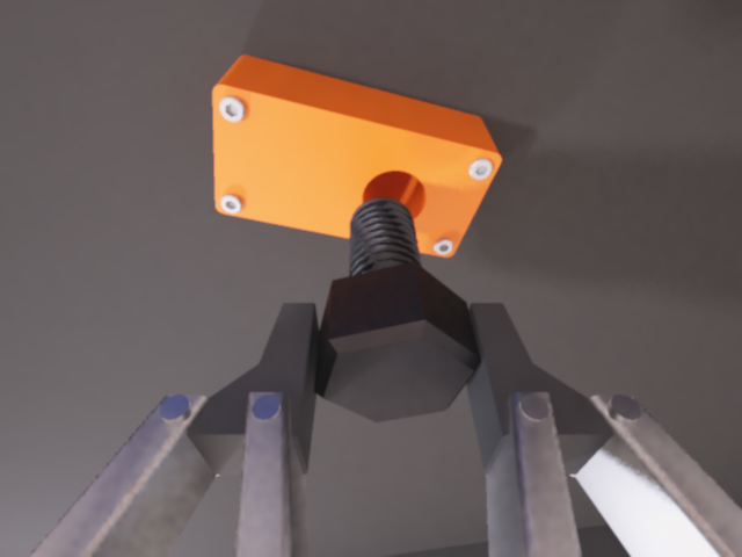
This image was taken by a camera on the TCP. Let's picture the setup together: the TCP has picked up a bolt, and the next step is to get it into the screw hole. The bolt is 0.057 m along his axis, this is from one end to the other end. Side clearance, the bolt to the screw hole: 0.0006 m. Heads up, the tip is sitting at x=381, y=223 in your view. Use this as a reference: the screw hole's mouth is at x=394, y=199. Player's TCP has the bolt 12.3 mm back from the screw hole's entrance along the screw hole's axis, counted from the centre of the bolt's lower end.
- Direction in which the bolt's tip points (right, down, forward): [-0.03, -0.68, 0.74]
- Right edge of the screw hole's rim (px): x=426, y=197
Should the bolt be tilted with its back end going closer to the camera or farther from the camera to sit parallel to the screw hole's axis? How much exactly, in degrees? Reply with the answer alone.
1 deg farther
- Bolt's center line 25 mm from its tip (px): x=386, y=278
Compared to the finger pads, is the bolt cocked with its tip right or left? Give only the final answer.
Left
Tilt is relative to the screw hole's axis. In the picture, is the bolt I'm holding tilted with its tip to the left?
Yes
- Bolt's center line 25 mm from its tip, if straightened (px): x=383, y=279
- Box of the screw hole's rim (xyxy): [362, 170, 426, 225]
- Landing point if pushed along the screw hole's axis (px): x=380, y=201
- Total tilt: 2 deg
